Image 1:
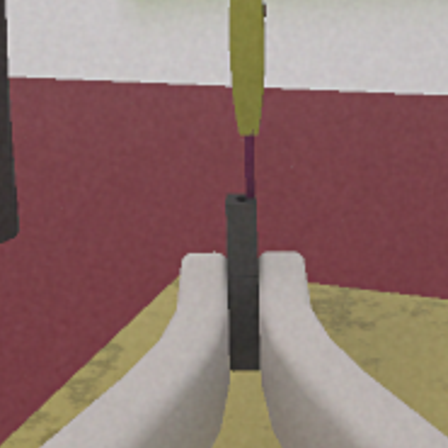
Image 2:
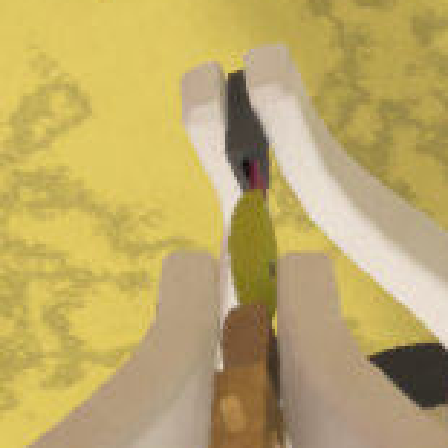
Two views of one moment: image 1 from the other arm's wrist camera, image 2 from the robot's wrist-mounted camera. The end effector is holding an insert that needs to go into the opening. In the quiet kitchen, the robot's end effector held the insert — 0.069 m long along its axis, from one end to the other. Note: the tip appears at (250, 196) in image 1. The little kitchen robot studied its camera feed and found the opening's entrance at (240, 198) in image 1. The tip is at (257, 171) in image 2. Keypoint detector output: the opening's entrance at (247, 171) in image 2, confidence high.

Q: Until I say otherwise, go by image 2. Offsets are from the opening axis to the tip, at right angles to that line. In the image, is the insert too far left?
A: No
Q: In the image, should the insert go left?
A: Yes
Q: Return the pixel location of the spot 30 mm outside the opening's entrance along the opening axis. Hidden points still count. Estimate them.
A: (247, 303)
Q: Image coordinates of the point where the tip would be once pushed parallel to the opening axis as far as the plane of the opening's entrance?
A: (257, 170)
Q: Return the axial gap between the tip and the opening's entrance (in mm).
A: 0 mm
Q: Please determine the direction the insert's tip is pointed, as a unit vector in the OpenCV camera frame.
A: [0.12, -0.41, 0.90]
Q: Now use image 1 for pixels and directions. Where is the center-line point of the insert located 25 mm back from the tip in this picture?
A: (247, 20)
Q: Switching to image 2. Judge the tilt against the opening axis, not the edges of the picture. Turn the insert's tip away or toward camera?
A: toward
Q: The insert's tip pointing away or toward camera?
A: away
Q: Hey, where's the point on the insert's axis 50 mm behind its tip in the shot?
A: (251, 393)
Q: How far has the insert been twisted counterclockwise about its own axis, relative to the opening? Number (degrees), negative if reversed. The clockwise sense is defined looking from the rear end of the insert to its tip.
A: -3
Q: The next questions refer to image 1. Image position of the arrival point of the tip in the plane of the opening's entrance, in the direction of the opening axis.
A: (250, 199)
